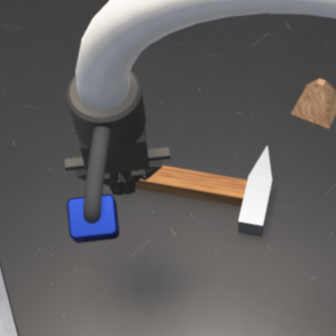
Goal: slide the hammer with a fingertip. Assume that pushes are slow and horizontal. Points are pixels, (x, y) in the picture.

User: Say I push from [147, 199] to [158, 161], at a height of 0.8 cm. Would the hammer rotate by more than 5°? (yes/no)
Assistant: yes
